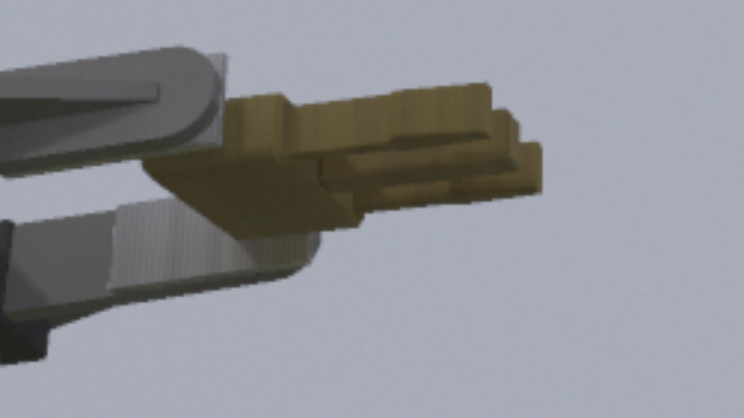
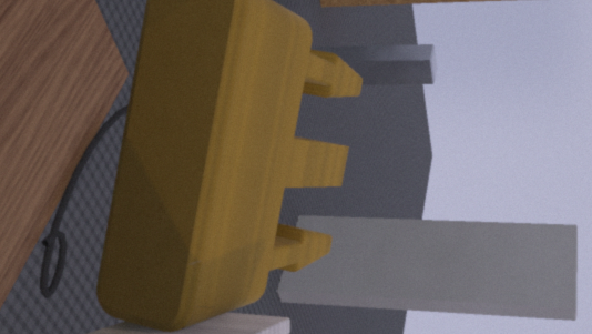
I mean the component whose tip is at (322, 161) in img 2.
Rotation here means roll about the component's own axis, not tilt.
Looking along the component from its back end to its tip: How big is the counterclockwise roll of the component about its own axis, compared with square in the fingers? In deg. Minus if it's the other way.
-10.1
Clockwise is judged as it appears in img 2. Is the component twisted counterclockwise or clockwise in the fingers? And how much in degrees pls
clockwise, 10.1°
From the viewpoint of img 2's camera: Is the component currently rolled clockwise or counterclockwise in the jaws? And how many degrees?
clockwise, 10.1°
